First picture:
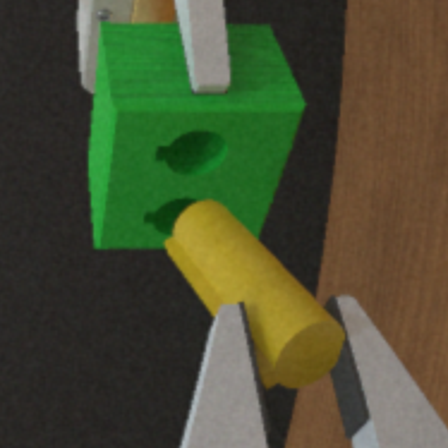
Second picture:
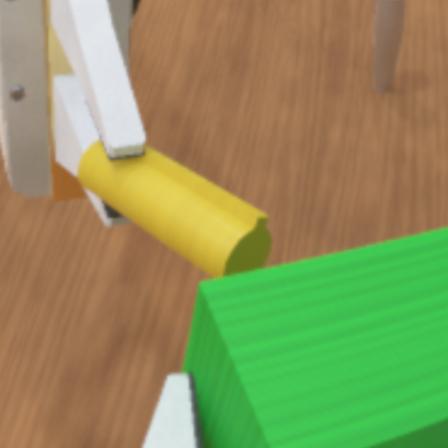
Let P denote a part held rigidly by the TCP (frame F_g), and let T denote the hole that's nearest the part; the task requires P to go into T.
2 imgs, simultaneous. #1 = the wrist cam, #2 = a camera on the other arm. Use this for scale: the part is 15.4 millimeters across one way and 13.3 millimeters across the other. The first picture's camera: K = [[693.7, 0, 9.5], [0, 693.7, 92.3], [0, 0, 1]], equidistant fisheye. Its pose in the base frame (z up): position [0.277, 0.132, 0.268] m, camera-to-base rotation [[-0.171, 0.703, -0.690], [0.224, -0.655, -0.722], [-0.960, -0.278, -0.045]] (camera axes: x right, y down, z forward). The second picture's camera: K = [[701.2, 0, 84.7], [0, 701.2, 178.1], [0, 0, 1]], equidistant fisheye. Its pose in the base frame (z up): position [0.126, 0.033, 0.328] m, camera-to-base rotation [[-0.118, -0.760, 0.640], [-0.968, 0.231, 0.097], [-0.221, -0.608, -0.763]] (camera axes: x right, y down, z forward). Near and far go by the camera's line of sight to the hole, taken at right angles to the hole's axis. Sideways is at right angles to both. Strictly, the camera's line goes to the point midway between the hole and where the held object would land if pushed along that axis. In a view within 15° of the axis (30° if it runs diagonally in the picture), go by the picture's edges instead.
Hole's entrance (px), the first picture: [196, 153]
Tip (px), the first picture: [202, 228]
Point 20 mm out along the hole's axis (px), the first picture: [212, 221]
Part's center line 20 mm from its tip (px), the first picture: [242, 275]
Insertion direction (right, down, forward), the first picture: [0.02, -0.63, 0.77]
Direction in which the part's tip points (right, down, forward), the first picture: [-0.15, -0.28, 0.95]
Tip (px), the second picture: [248, 259]
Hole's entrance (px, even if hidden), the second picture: [257, 340]
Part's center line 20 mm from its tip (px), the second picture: [177, 213]
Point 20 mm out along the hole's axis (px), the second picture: [217, 257]
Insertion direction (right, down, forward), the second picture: [0.22, 0.64, -0.73]
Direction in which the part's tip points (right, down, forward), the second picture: [0.58, 0.39, -0.71]
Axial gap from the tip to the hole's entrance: 17.6 mm
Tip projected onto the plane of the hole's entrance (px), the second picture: [285, 331]
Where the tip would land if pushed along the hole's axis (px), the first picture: [189, 170]

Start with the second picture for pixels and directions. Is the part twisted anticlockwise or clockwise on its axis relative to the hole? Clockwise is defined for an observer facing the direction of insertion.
Anticlockwise

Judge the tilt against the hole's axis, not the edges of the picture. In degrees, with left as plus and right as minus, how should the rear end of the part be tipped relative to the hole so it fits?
-25°

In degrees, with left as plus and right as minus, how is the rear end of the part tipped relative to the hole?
+25°

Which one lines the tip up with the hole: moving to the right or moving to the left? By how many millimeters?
5.0 mm left

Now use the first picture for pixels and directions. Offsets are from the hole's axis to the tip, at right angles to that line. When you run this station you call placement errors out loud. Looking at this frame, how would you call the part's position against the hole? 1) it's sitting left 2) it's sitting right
1

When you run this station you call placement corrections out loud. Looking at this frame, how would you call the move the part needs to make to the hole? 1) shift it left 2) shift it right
2

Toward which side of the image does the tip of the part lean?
Left

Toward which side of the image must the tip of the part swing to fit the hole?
Right
